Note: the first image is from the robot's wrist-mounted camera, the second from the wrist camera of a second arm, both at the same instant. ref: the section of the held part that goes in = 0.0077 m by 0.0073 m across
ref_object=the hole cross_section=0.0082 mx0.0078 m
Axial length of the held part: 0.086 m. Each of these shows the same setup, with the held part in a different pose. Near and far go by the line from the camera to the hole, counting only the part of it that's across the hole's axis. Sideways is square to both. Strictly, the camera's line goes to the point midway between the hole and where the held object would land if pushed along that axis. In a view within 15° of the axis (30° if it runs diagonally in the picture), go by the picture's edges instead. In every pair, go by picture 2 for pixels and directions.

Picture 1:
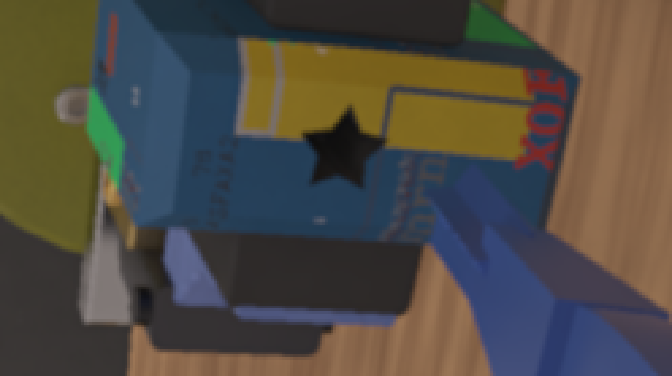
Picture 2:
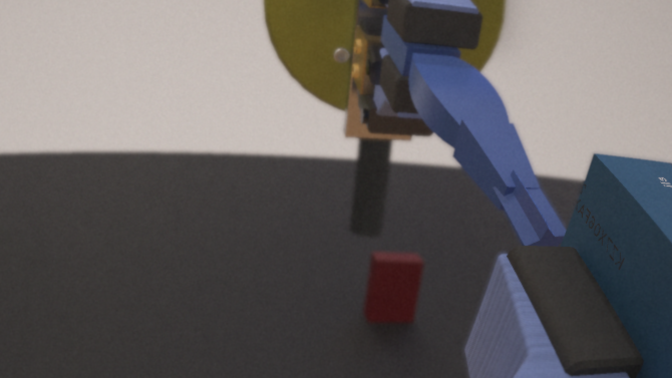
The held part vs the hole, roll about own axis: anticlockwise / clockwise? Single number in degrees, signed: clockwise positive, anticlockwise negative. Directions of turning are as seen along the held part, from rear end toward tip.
0
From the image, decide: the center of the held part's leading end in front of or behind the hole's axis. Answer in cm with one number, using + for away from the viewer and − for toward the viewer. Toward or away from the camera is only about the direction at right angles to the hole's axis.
+0.4

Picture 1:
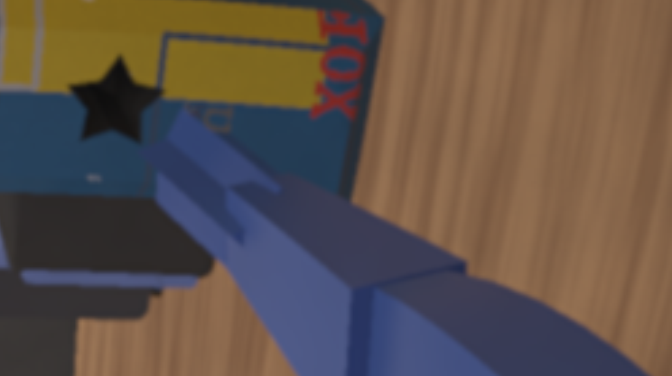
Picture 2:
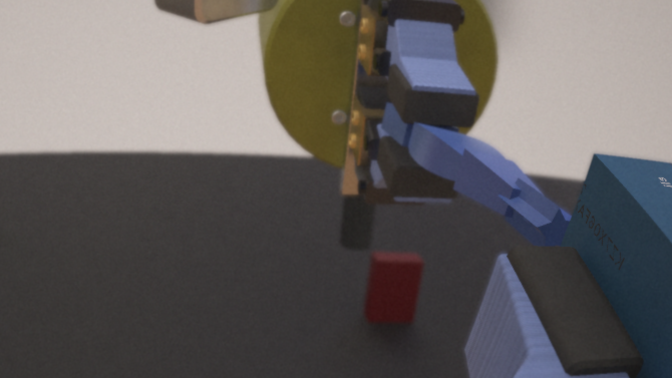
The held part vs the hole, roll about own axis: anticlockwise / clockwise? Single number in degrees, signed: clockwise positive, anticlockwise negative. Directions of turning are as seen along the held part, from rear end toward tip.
-9
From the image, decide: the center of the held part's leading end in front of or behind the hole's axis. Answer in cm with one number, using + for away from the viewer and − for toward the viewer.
+0.2

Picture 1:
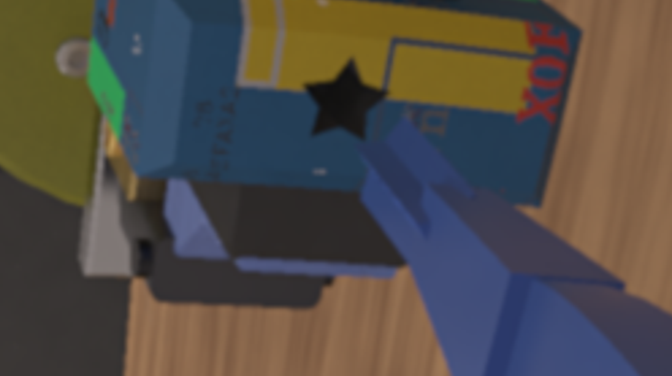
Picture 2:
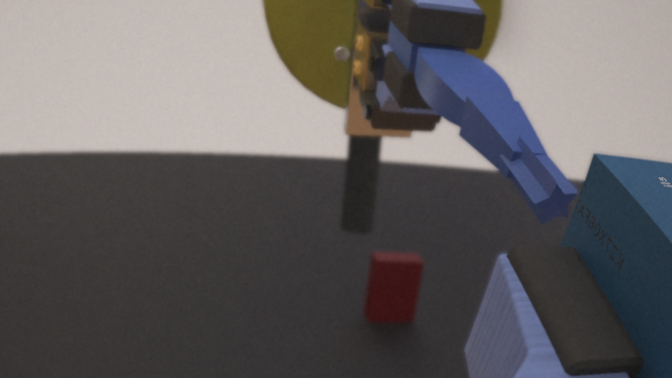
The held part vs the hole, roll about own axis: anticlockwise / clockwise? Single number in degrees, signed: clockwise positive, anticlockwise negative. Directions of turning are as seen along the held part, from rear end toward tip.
0
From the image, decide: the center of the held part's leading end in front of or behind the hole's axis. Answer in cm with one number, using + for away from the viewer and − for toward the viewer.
0.0

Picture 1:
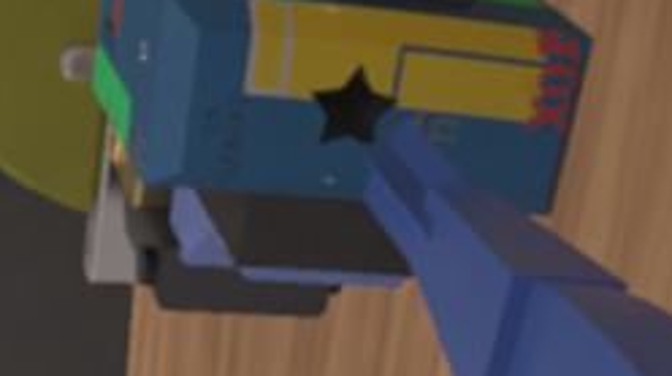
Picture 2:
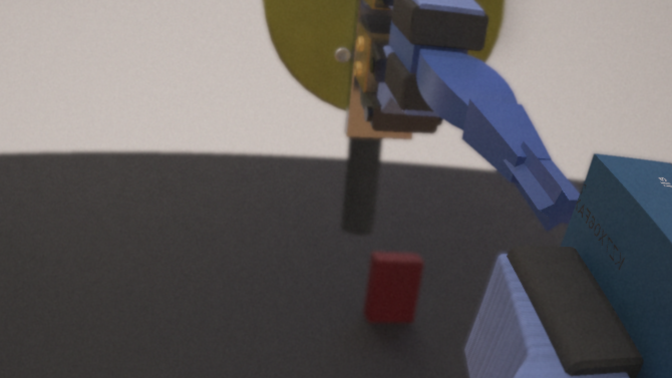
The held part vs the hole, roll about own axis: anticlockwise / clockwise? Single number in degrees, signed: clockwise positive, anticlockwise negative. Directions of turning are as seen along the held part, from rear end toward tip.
0
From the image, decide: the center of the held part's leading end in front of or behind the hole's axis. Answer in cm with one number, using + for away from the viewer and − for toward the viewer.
0.0
